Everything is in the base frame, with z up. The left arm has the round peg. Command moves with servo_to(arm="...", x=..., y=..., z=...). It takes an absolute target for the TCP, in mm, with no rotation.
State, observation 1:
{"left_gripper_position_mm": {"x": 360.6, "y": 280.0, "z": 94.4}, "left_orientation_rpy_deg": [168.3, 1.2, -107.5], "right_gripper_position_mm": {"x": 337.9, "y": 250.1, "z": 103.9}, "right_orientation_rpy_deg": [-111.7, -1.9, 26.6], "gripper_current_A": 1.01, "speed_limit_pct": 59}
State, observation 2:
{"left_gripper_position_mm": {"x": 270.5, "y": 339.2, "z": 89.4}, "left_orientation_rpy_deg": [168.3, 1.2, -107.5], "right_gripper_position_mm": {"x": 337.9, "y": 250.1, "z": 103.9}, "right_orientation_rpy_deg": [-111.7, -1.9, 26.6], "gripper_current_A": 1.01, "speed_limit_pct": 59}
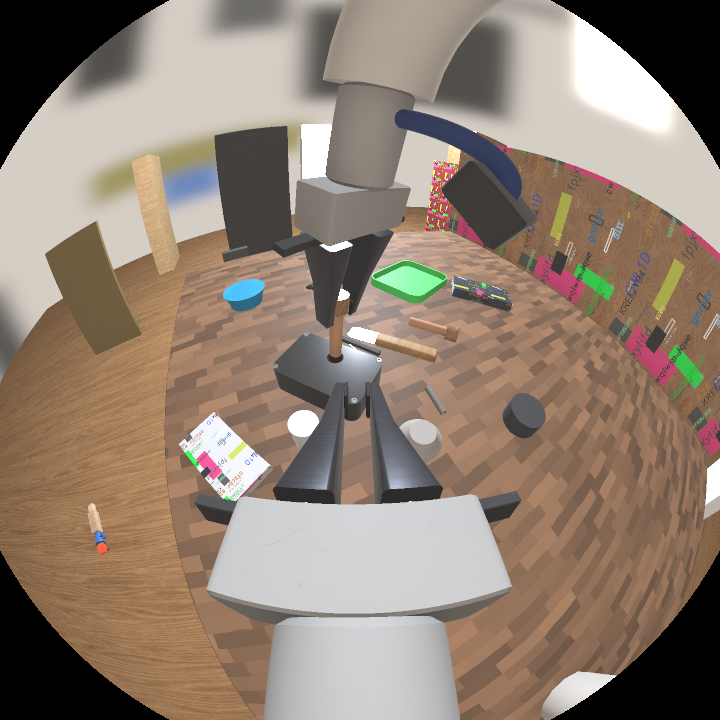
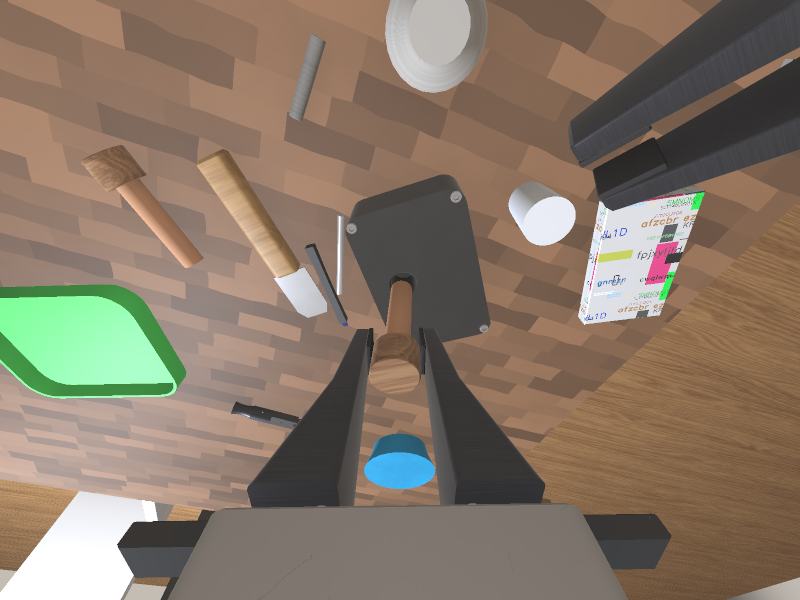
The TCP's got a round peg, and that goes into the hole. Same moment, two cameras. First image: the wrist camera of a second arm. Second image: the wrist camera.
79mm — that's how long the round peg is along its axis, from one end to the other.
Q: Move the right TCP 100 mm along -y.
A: servo_to(arm="right", x=337.9, y=150.1, z=103.9)

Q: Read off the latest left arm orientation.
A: [168.3, 1.2, -107.5]

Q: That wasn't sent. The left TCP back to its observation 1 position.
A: servo_to(arm="left", x=360.6, y=280.0, z=94.4)
